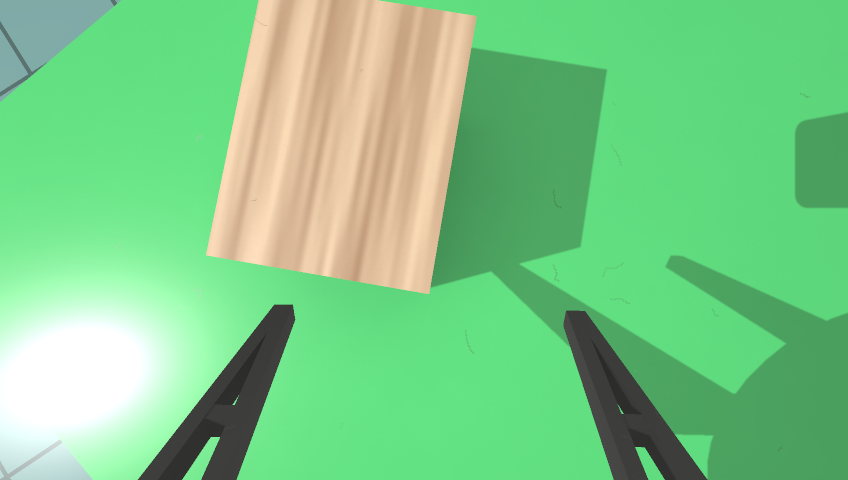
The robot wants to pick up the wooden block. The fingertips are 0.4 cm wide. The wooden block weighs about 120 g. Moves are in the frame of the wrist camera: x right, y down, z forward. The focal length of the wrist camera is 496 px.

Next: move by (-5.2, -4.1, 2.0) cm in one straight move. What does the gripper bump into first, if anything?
The wooden block

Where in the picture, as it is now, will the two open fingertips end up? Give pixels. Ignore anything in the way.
(108, 136) and (334, 140)

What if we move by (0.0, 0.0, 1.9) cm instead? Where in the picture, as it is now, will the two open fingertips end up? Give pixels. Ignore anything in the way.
(314, 301) and (542, 305)
